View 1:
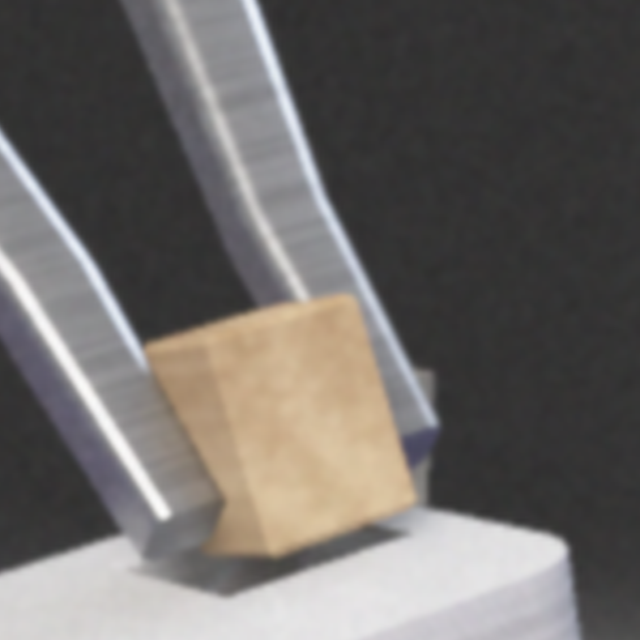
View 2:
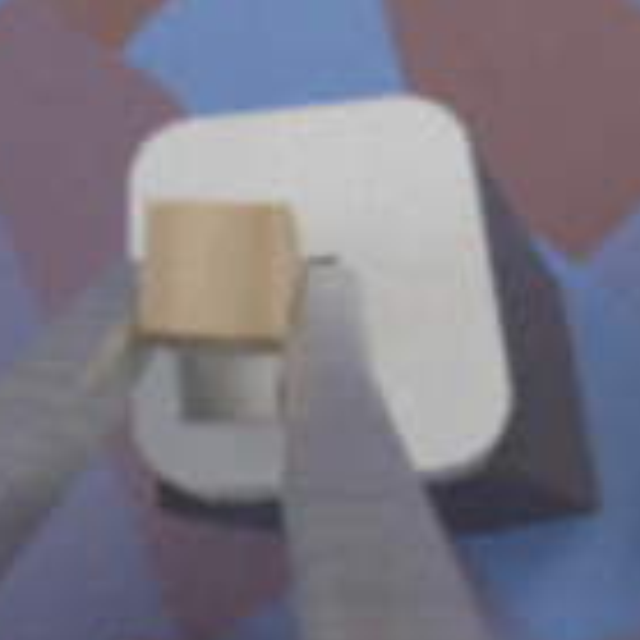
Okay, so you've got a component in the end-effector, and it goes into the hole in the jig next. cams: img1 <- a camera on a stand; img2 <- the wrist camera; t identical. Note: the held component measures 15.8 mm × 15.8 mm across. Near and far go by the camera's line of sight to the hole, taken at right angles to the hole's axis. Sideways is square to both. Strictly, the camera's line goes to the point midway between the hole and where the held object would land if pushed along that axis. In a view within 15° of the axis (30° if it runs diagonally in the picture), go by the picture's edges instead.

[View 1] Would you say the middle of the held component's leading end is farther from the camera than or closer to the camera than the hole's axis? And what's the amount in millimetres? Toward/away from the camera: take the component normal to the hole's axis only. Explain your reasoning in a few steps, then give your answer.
View 1: leading end at (310, 533), hole at (260, 549)
View 2: leading end at (237, 295), hole at (261, 340)
Let g be the gap along the axis, d the offset away from view 1's camera, and s the offset to the right in view 1
s ≈ 5.0 mm
In view 1 it looks 0.7 mm out along the axis: 0.96 g + 0.27 d = 0.7
In view 2 it looks 0.3 mm across the axis (right is positive): -0.83 d - 0.56 s = 0.3
Solving: g = 1.8 mm, d = -3.7 mm
So: closer, 3.7 mm
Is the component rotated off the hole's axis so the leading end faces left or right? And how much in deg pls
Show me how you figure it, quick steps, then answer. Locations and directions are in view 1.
Leading end at (310, 533)
20 mm back along its center line: (249, 333)
If it were straight, that would be at (275, 331)
The difference has a component of 26.1 px left
At about 10.8 px/mm, that's 26.1 / 10.8 = 2.4 mm
Its tail end leans asin(2.4 / 20) = 7° that way, so its leading end points right
So: right, 7°
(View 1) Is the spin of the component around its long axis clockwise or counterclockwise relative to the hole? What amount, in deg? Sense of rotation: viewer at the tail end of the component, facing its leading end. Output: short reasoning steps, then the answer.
Across its leading end, its midline runs from (244, 557) to (375, 510)
Matched to the hole, that would run from (248, 556) to (371, 510)
So it's rolled about 7° clockwise
So: clockwise, 7°
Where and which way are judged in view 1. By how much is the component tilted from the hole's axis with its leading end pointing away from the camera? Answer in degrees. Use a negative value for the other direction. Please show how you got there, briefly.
If it were straight, the component would be seen about 75° from end-on
It's seen about 83° from end-on
Its tail end leans 83 - 75 = 8° farther from the camera, so its leading end points closer to the camera
So: -8
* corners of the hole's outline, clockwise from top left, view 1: (116, 564), (288, 508), (404, 534), (228, 595)
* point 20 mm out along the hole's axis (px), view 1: (224, 350)
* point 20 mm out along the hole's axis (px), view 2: (233, 292)
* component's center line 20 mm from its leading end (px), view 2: (214, 271)
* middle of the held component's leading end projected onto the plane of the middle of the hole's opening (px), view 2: (240, 299)
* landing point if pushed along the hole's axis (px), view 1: (313, 551)
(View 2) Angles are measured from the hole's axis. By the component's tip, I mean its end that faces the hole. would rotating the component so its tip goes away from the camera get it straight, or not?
no
